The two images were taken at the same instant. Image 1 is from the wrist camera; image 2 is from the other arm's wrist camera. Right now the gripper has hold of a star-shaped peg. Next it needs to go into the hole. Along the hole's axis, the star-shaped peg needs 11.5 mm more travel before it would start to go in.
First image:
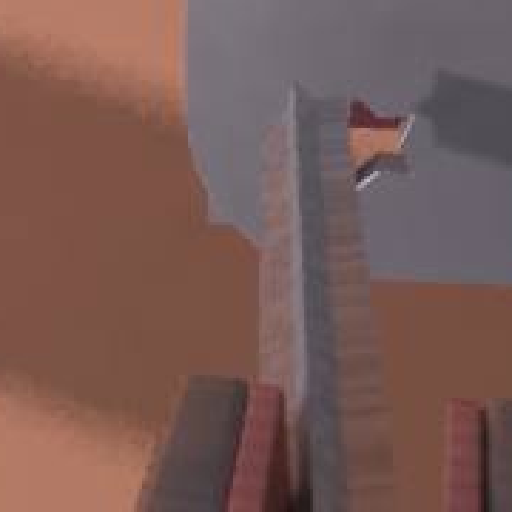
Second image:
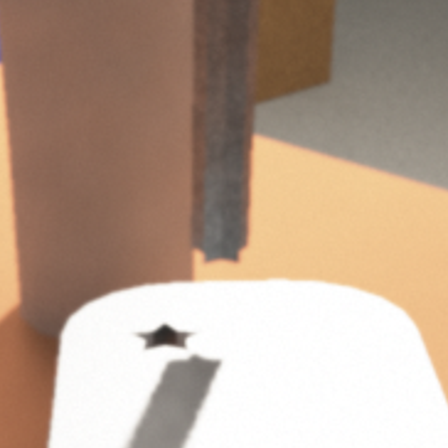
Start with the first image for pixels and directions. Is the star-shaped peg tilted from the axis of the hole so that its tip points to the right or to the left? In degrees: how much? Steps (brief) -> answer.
Tip at [307, 122]
30 mm back along its center line: [320, 321]
If it were straight, that would be at [265, 320]
The difference has a component of 54.1 px to the right
At about 13.14 px/mm, that's 54.1 / 13.14 = 4.1 mm
Its tail end leans asin(4.1 / 30) = 8° that way, so its tip points to the left
Answer: left, 8°
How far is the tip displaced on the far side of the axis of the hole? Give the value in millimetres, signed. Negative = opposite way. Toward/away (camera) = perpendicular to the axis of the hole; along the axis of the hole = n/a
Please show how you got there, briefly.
The first image: tip at [307, 122], hole at [369, 144]
The second image: tip at [220, 251], hole at [165, 337]
Let g be the gap along the axis, d the offset away from the first image's camera, and s the offset to the right in the first image
s ≈ -6.9 mm
In the first image it looks -1.4 mm out along the axis: 0.48 g + 0.87 d + 0.04 s = -1.4
In the second image it looks 13.0 mm out along the axis: 0.9 g + 0.05 d - 0.43 s = 13.0
Solving: g = 11.6 mm, d = -7.7 mm
Answer: -7.7
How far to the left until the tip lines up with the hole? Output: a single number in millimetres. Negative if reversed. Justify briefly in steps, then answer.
Tip at [307, 122], hole at [369, 144]
Gap along the axis ≈ 11.5 mm
Pushed straight in, it lands at [318, 69]
Its miss has a component of 62.1 px to the left
Scale that way ≈ 8.99 px/mm
Offset = 62.1 / 8.99 = 6.9 mm
Answer: -6.9
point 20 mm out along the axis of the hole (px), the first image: [358, 254]
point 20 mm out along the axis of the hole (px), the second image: [165, 213]
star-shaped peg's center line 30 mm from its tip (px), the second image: [225, 60]
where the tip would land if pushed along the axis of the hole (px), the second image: [218, 320]
